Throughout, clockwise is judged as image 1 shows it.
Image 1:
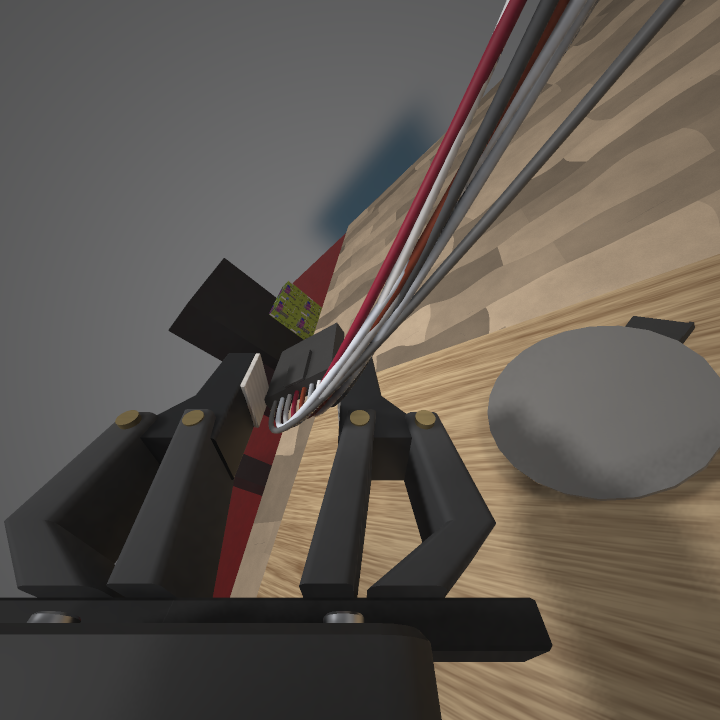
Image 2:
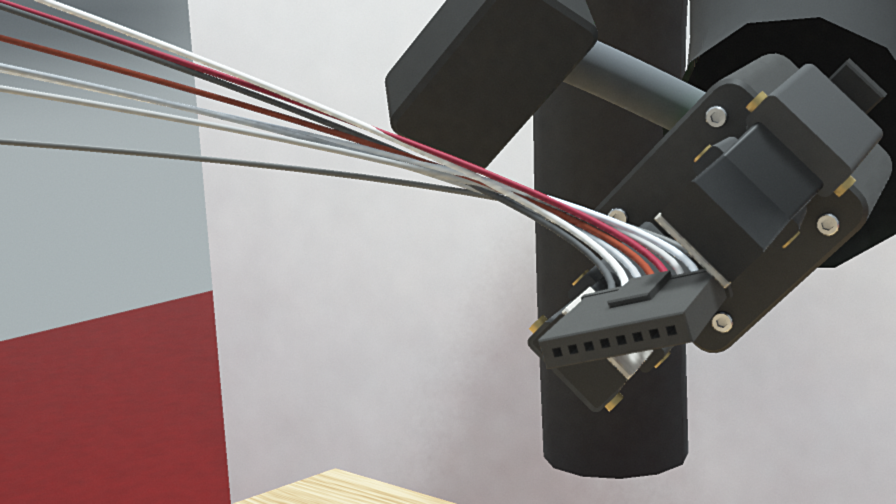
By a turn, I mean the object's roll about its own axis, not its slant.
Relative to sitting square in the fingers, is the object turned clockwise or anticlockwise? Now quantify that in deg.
31 degrees anticlockwise
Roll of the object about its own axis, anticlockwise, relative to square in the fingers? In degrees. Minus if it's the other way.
31
